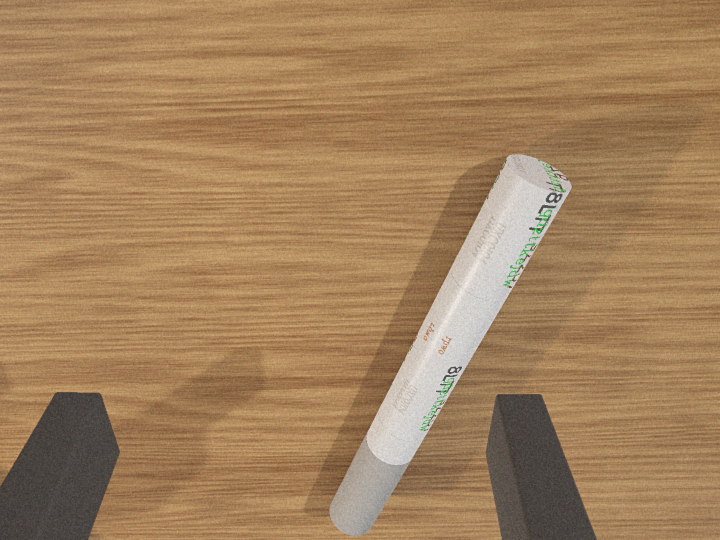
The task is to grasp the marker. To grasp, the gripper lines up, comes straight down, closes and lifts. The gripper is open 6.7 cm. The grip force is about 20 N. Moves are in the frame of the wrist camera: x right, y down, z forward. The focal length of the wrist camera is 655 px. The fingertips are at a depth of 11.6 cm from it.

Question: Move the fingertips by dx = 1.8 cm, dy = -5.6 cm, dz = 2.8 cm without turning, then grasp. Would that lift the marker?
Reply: No.

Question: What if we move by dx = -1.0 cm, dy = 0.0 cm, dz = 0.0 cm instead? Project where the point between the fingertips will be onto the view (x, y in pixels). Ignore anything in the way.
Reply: [242, 424]
